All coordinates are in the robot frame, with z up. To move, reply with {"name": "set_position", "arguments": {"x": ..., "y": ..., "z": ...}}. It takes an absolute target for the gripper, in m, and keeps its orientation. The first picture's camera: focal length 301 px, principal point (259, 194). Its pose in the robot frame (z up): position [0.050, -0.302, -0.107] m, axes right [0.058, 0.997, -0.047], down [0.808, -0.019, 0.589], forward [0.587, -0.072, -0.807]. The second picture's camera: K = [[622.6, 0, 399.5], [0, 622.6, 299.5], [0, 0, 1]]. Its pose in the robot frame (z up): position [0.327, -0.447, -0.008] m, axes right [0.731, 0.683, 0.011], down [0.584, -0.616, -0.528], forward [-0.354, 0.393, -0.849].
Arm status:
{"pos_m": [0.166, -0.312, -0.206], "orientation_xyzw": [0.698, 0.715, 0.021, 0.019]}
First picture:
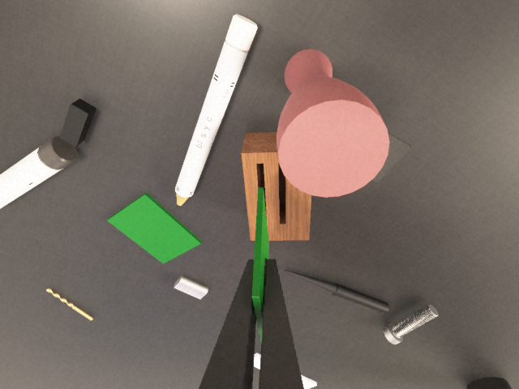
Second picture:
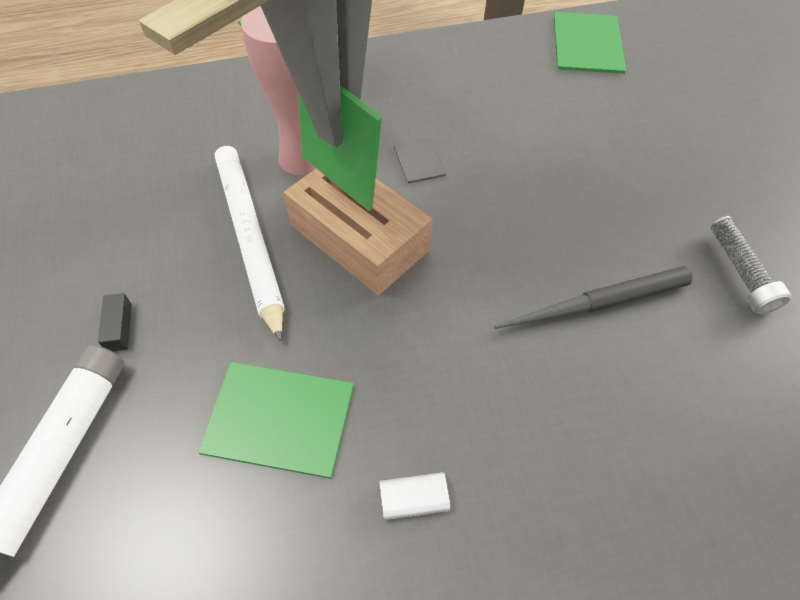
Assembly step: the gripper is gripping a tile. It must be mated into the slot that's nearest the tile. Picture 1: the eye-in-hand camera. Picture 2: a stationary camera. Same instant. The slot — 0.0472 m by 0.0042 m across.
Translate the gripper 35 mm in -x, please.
{"name": "set_position", "arguments": {"x": 0.131, "y": -0.312, "z": -0.206}}
